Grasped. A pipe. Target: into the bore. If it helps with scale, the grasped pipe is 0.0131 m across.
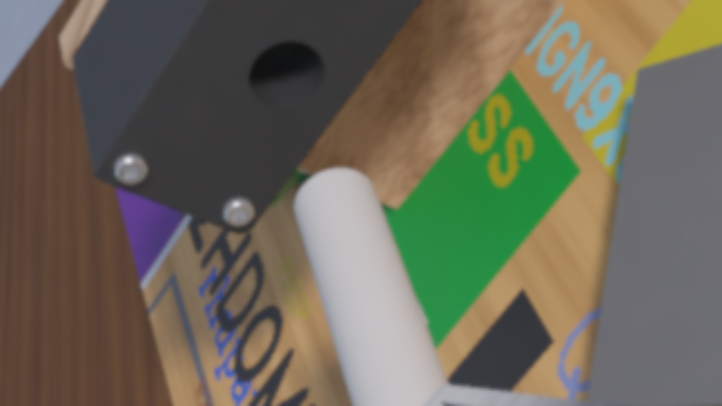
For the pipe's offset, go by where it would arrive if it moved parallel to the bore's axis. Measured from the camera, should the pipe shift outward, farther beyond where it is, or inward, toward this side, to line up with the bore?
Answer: Outward

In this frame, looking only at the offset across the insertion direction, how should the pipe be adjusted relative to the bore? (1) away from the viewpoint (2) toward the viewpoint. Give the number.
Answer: 1

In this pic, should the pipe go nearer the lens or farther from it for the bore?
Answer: Farther

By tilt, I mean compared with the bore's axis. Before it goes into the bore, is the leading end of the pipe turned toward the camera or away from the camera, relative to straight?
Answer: away
